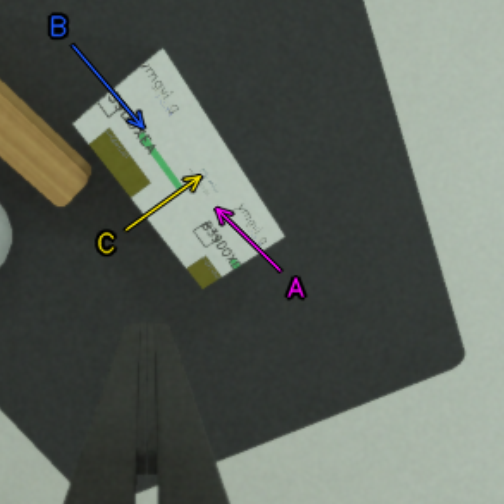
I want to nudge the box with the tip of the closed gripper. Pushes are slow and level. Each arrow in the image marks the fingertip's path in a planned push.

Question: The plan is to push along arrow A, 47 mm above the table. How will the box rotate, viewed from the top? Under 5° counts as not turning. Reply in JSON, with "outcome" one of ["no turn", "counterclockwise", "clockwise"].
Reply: {"outcome": "no turn"}
